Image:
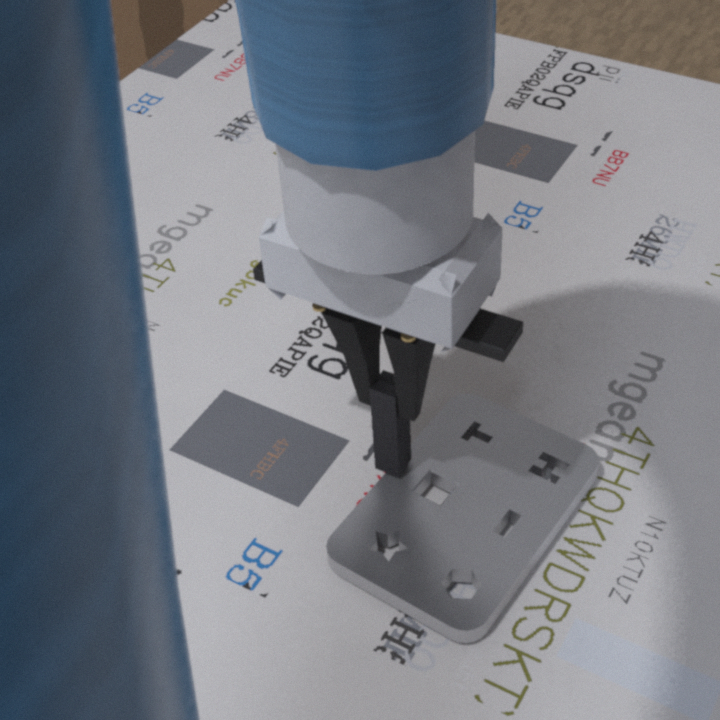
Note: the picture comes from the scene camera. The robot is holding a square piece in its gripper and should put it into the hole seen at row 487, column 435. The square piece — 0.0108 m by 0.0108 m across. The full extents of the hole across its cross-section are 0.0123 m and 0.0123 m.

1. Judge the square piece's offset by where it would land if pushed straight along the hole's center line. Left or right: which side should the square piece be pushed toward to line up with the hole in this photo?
right

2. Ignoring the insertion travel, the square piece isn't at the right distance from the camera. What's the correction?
Bring it closer to the camera.

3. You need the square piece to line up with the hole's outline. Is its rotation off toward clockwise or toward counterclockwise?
It's off toward counterclockwise.
